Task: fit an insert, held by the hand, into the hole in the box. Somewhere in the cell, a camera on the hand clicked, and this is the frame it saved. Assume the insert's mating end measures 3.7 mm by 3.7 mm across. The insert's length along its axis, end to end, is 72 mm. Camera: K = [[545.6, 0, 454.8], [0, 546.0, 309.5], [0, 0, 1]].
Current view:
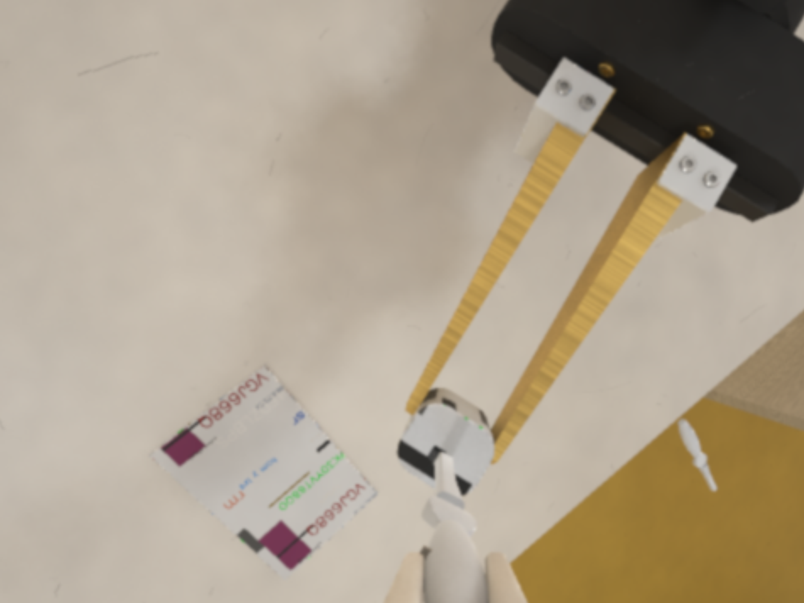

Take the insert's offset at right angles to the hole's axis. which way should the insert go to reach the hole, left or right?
left
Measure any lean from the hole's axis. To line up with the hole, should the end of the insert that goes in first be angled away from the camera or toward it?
away
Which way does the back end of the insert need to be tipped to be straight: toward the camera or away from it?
The back end needs to be tipped toward the camera.
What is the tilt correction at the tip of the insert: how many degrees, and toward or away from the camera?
5° away from the camera
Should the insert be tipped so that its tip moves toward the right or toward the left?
Its tip should move toward the right.
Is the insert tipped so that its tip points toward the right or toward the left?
Its tip points toward the left.
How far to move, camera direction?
0.9 mm toward the camera.
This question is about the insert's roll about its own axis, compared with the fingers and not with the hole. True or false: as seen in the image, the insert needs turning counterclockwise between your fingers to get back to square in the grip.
True
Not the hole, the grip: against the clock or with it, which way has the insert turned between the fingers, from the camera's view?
with
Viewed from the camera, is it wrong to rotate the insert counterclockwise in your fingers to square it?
No
